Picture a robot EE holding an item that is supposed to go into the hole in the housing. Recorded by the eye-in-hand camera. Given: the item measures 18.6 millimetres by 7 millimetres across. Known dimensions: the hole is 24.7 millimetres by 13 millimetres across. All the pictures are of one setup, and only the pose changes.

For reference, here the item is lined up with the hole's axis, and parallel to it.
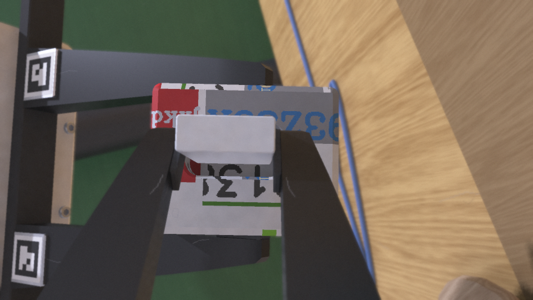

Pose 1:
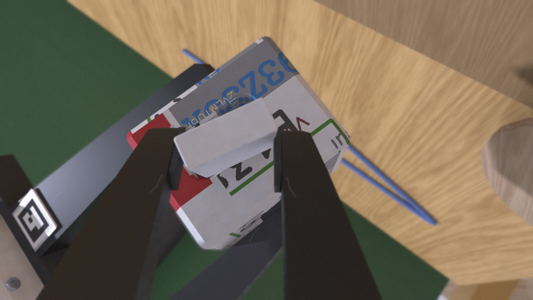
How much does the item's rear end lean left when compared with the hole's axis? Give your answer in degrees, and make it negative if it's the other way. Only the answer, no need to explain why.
-4
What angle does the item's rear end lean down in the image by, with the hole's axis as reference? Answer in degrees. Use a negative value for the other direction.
+6
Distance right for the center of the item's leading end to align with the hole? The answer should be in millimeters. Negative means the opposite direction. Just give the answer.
-3

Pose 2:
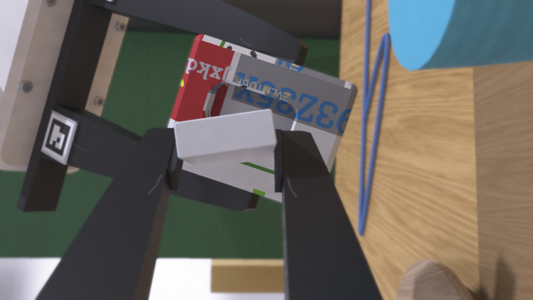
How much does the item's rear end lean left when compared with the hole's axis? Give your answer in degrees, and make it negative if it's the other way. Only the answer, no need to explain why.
-4
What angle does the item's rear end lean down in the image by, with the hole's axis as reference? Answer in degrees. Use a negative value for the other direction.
-11
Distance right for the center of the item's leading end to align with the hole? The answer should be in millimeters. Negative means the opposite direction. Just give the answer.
+3

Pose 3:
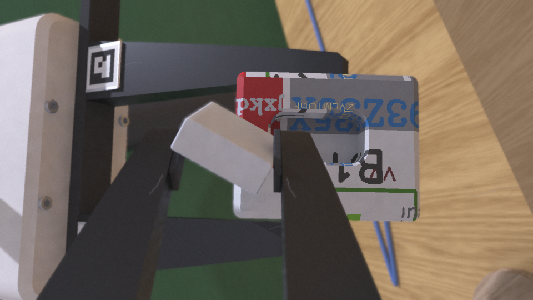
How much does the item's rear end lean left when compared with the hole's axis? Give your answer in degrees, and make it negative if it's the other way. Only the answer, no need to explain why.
+4
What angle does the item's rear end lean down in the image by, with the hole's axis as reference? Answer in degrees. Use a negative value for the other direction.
+17
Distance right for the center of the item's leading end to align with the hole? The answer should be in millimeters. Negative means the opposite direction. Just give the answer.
+21
